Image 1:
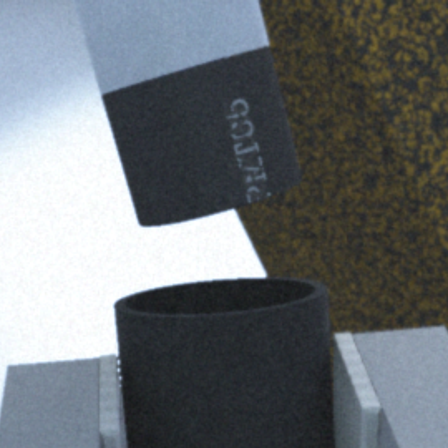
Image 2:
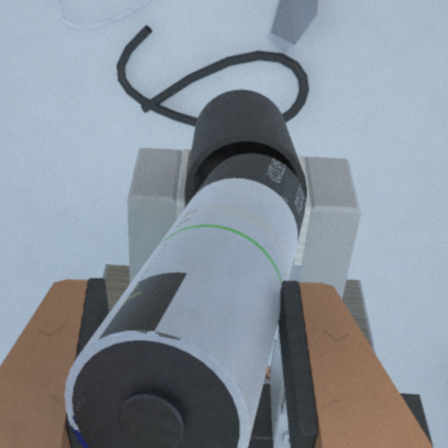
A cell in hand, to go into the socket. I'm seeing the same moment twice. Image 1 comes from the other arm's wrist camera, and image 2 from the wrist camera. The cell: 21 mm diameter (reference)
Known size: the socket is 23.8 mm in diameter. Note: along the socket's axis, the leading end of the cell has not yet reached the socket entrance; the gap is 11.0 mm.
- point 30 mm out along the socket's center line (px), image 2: [250, 249]
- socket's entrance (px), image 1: [219, 295]
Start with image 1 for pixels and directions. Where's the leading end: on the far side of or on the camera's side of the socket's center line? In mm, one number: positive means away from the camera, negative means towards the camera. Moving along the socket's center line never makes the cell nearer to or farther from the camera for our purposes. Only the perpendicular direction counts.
2
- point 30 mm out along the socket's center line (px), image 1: [200, 44]
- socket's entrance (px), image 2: [245, 193]
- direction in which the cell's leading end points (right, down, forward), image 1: [0.28, 0.93, 0.24]
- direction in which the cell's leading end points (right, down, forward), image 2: [0.25, -0.32, 0.91]
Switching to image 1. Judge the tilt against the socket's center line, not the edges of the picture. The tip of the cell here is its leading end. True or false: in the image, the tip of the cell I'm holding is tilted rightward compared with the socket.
True
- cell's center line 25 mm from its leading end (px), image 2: [230, 252]
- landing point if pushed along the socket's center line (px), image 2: [251, 185]
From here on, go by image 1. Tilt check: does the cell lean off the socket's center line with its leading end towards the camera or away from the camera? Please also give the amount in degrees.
1° away
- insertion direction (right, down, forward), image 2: [0.06, -0.33, 0.94]
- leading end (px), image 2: [253, 203]
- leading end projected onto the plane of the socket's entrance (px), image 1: [226, 292]
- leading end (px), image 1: [220, 204]
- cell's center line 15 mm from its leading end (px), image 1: [187, 83]
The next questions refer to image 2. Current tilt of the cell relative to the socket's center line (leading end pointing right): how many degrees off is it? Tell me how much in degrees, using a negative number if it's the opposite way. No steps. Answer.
11
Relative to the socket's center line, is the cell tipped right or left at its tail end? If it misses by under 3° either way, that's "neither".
left
